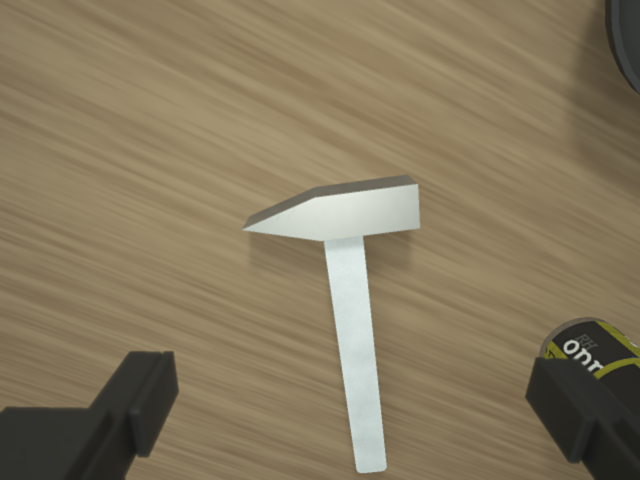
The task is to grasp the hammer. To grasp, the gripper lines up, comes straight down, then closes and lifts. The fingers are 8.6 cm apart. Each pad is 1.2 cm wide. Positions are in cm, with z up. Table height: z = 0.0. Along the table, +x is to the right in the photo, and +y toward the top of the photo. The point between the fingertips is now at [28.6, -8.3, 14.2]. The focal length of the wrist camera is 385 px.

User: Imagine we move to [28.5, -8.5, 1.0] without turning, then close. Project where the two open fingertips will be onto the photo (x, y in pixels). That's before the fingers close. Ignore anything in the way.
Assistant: [256, 215] and [408, 218]

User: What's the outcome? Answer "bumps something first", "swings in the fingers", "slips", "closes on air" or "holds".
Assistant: bumps something first
